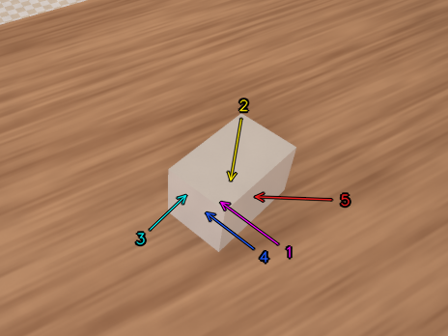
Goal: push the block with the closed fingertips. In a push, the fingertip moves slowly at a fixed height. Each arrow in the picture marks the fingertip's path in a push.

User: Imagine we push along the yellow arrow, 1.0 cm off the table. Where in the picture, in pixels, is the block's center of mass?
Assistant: [230, 180]

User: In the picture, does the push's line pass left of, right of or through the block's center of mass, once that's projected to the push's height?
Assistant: Through it

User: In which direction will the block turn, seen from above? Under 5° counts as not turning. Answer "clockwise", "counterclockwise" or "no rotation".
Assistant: no rotation
